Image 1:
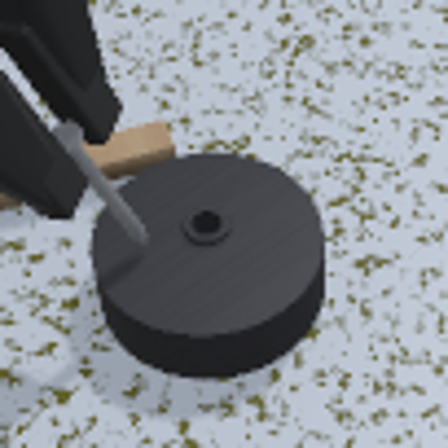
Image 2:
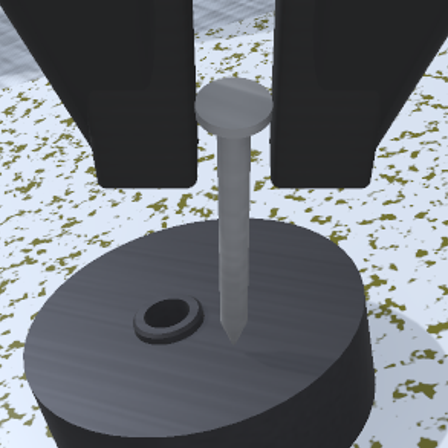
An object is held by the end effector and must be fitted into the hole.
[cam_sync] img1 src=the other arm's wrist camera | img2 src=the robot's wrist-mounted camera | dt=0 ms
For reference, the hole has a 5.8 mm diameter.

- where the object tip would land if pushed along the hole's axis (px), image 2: [234, 344]
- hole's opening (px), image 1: [206, 223]
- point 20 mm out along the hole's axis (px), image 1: [198, 149]
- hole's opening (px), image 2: [166, 313]
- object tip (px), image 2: [233, 343]
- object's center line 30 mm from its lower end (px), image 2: [233, 139]
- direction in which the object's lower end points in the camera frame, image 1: [0.35, 0.49, 0.80]
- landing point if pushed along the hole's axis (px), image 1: [147, 245]
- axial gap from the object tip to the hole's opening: 0.2 mm
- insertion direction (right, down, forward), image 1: [0.05, 0.59, 0.80]
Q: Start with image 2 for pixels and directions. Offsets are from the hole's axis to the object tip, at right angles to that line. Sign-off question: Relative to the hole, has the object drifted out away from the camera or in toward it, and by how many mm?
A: In toward the camera, 9.6 mm
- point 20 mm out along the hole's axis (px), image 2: [122, 167]
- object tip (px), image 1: [147, 245]
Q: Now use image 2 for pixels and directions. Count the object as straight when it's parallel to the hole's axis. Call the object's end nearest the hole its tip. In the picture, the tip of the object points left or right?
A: left
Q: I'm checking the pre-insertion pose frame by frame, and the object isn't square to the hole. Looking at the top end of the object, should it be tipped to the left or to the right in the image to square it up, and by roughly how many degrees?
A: To the left, about 8°
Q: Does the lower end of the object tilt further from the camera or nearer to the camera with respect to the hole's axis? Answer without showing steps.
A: further
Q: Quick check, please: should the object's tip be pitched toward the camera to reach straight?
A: Yes
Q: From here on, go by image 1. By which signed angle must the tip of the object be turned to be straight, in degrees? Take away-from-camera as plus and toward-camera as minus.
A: -2°
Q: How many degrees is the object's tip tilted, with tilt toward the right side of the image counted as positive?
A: 18°
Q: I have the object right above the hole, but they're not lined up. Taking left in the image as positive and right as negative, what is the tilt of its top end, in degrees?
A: 18°
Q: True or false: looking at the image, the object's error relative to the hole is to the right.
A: False
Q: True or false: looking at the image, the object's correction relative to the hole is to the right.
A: True
